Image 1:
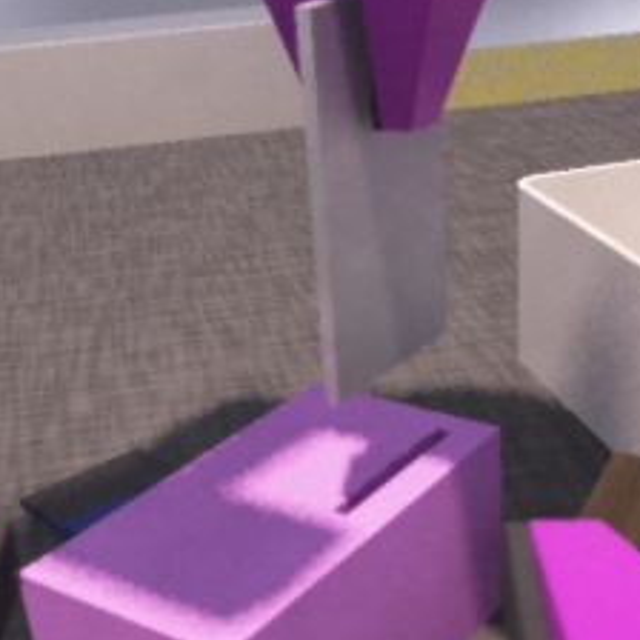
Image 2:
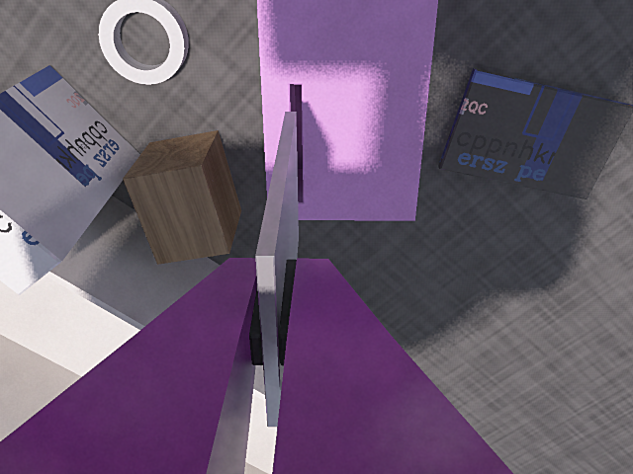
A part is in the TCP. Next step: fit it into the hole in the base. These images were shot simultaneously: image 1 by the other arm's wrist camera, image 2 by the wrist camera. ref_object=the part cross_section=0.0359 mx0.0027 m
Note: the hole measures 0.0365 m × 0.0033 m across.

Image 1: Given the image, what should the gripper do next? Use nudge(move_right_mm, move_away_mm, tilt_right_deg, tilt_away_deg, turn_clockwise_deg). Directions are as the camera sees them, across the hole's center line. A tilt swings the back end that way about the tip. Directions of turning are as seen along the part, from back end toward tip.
nudge(-0.2, -0.1, 0, 0, 0)
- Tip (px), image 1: [390, 365]
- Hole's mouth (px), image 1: [394, 468]
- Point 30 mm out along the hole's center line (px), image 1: [386, 321]
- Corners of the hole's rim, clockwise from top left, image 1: [331, 510], [437, 428], [451, 431], [346, 514]
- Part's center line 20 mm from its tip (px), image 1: [384, 259]
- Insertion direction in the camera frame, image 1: [0.07, 0.87, 0.48]
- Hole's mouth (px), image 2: [296, 147]
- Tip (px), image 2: [292, 178]
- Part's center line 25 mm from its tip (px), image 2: [286, 227]
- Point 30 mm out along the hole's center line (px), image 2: [290, 192]
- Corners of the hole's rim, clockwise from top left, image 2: [289, 84], [301, 84], [303, 202], [292, 202]
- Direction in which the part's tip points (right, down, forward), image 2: [0.02, -0.52, 0.86]
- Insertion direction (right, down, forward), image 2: [0.02, -0.51, 0.86]
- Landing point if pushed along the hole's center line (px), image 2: [296, 147]
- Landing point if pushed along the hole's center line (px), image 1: [395, 468]
